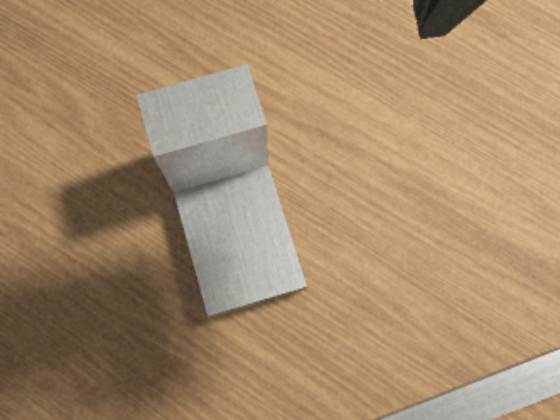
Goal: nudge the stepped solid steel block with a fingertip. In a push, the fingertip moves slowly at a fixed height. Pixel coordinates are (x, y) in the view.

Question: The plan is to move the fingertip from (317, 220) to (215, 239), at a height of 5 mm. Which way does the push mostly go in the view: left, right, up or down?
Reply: left

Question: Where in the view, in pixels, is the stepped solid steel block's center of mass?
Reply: (219, 170)

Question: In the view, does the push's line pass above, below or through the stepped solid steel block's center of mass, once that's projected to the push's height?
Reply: Below it

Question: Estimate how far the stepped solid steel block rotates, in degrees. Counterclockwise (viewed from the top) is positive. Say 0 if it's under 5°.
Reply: -45
